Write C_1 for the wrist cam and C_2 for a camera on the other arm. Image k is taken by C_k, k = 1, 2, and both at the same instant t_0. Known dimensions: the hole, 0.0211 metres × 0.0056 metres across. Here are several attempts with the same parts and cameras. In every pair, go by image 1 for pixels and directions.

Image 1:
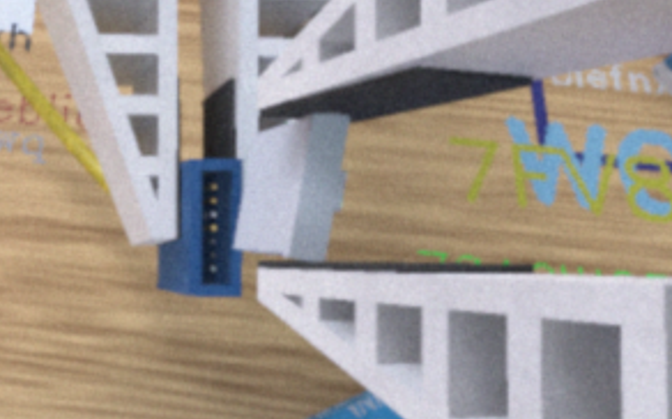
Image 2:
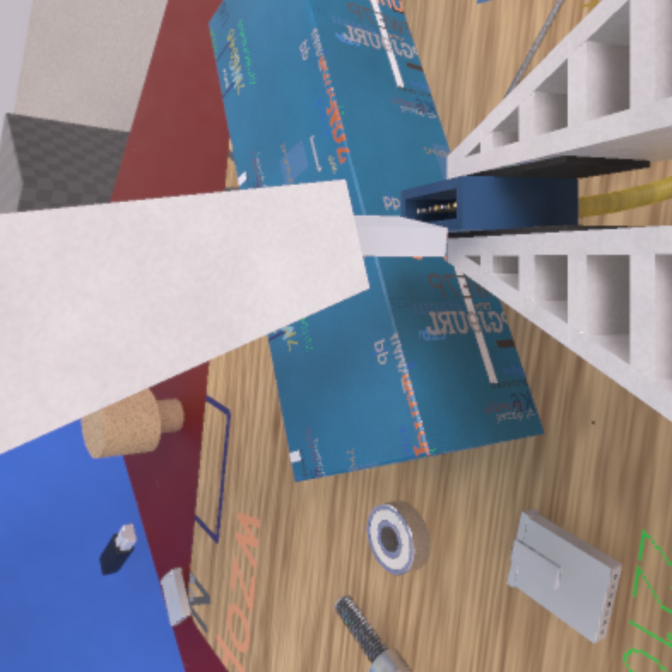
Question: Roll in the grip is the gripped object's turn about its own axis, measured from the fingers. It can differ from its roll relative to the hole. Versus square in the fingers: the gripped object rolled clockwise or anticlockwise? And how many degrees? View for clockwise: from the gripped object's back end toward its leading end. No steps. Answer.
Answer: 9° clockwise
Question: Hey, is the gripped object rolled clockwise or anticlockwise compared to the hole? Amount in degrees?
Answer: 9° clockwise
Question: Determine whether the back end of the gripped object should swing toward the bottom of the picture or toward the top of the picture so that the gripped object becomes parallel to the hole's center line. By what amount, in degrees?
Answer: 1° up

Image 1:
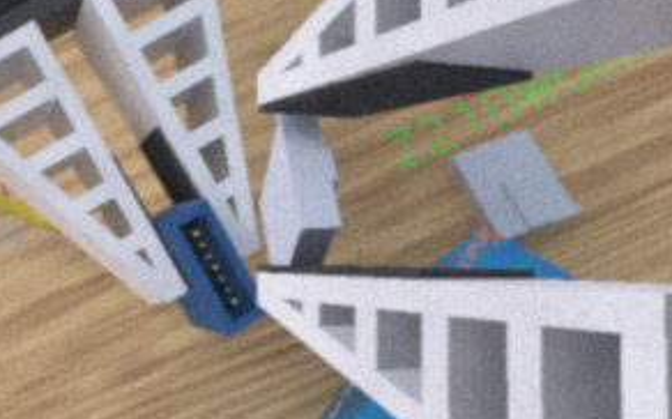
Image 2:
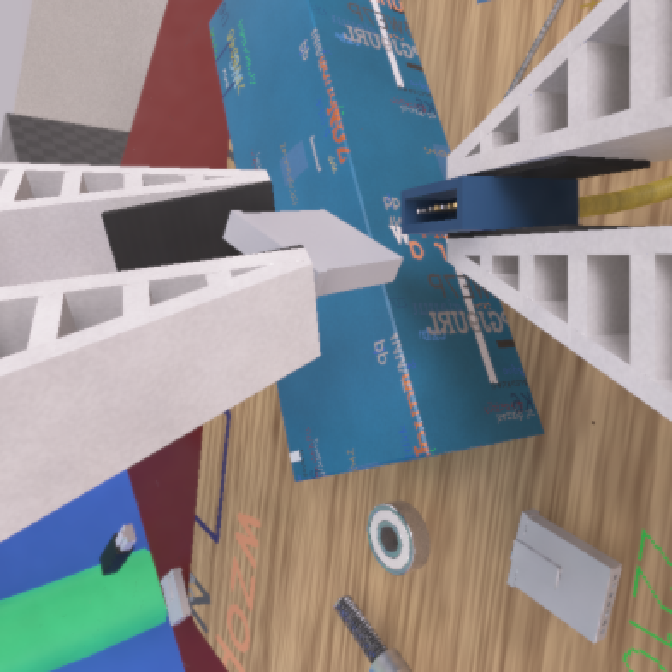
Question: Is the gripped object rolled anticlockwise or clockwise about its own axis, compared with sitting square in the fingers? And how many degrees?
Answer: 4° anticlockwise
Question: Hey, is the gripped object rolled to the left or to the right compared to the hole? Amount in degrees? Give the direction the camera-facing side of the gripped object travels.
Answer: 30° left
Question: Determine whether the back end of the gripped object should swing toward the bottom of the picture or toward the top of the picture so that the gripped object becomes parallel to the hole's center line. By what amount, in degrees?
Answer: 30° down

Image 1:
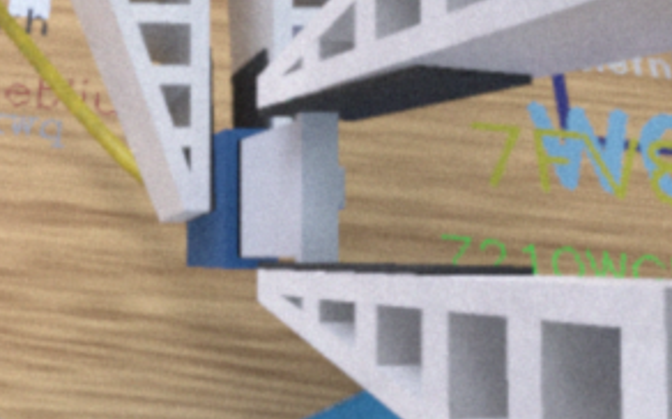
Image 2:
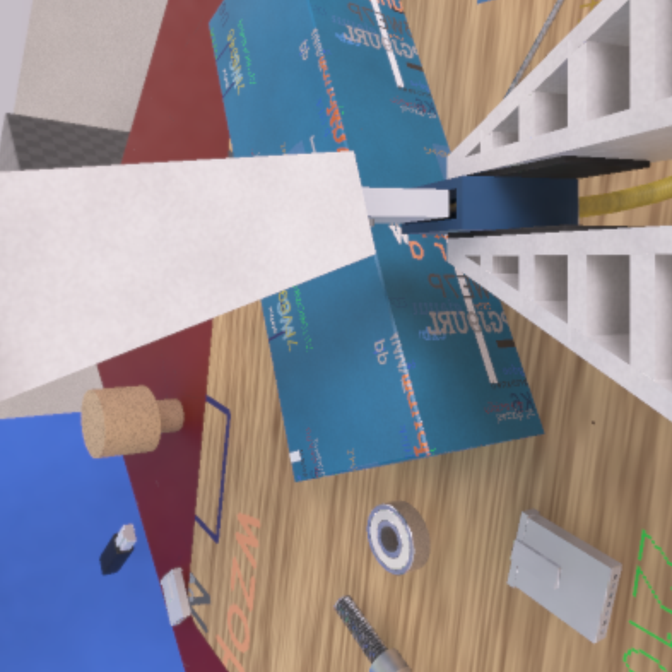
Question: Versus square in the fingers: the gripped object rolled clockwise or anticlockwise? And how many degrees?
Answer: 0°
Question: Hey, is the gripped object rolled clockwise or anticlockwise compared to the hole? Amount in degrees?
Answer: 0°
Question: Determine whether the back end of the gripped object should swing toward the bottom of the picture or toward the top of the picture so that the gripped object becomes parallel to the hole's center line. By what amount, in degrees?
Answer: 0°

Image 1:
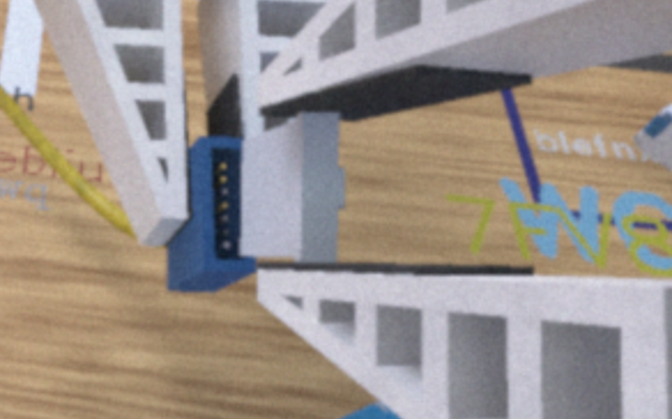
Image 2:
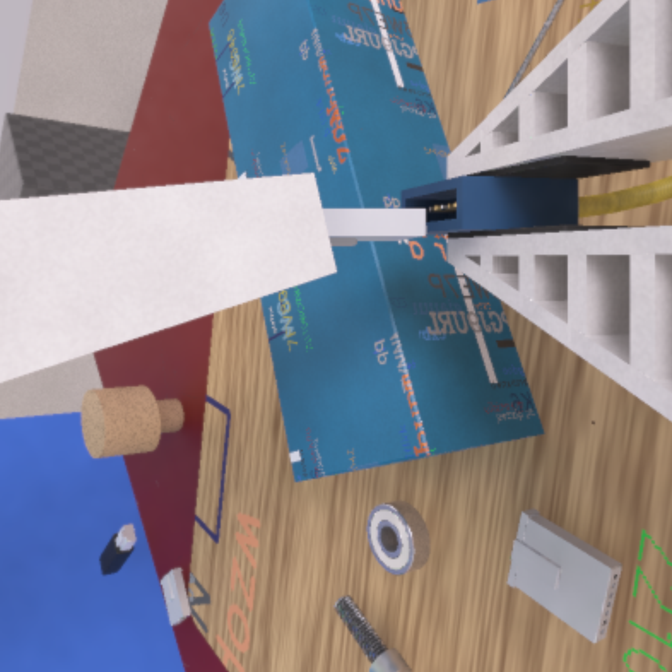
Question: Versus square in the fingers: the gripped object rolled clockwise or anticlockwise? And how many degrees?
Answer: 1° clockwise
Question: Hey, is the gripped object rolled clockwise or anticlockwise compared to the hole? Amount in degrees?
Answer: 1° anticlockwise

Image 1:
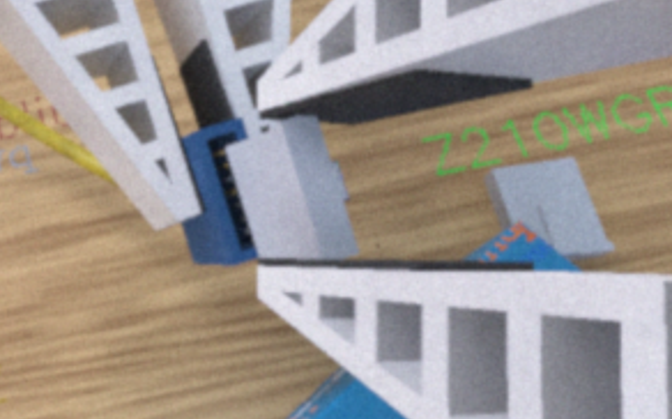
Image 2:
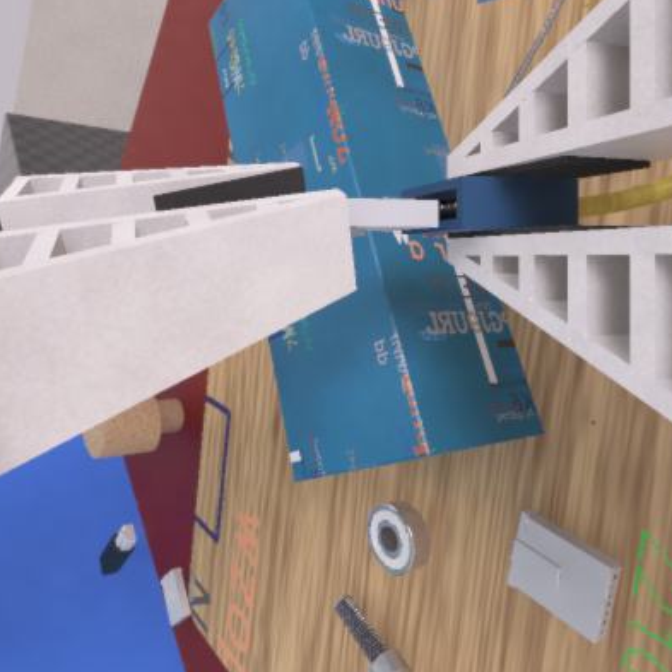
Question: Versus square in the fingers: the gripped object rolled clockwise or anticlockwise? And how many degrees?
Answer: 18° anticlockwise
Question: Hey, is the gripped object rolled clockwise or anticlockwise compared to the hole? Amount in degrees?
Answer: 0°
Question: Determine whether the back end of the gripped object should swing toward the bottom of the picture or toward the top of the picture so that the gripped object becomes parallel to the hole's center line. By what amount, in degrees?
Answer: 0°
